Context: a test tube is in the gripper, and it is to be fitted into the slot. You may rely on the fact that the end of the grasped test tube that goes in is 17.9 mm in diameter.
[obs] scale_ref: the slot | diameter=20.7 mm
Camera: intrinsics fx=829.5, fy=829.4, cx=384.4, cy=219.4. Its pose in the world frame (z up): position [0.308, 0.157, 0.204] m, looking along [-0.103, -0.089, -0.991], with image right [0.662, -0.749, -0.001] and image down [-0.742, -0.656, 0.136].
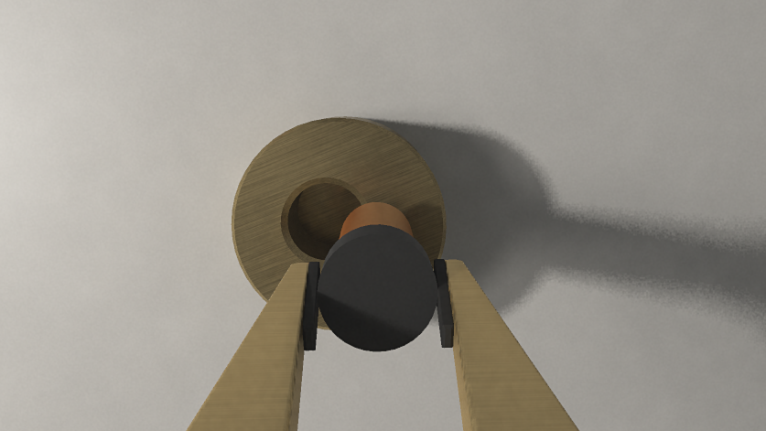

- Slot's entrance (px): (326, 222)
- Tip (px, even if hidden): (376, 236)
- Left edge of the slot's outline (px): (287, 222)
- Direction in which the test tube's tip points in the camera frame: [-0.01, -0.14, 0.99]
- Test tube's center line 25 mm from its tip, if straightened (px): (375, 254)
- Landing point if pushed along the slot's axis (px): (376, 230)
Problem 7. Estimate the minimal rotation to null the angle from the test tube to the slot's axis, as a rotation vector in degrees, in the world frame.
[-1, 0, 0]
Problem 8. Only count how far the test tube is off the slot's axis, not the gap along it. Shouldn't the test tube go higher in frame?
Yes
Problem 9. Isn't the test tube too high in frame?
No
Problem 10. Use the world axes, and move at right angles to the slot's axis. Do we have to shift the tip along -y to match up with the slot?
No
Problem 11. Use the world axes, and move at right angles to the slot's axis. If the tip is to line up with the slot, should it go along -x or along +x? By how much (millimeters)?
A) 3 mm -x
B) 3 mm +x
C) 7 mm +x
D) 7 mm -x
D
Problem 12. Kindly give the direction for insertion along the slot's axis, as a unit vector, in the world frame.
[0.00, 0.00, -1.00]
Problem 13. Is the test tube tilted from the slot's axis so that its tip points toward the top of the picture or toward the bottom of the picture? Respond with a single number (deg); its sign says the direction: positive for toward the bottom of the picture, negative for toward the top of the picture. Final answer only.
-0.5
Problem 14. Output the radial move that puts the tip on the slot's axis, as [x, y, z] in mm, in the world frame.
[-7.2, 11.4, 0.0]
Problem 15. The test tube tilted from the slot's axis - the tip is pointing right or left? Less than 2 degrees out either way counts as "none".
none
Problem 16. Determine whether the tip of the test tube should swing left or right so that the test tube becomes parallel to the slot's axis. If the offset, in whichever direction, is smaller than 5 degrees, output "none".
none
